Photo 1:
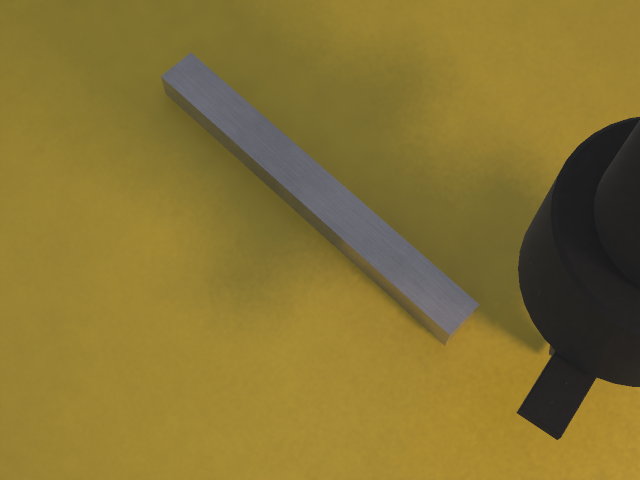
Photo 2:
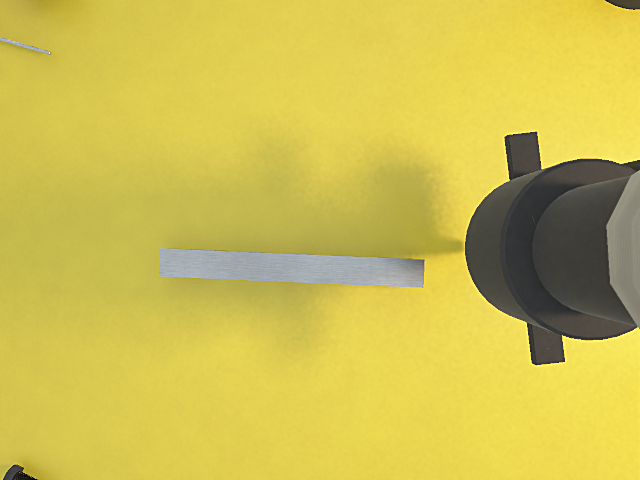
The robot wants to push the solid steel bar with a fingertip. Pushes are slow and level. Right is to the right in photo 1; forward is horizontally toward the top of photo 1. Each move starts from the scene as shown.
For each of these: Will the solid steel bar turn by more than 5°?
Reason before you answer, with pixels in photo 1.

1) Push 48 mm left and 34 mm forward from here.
Center of mass: (311, 191)
Path: (559, 351) to (456, 285)
Looking along the push, its line passes 1 mm left of the center of mass.
That leaves almost no lever to turn it.
Answer: No

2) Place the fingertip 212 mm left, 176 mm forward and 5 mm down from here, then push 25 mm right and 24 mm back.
Center of mass: (311, 191)
Path: (147, 47) to (189, 84)
Looking along the push, its line passes 1 mm left of the center of mass.
That leaves almost no lever to turn it.
Answer: No
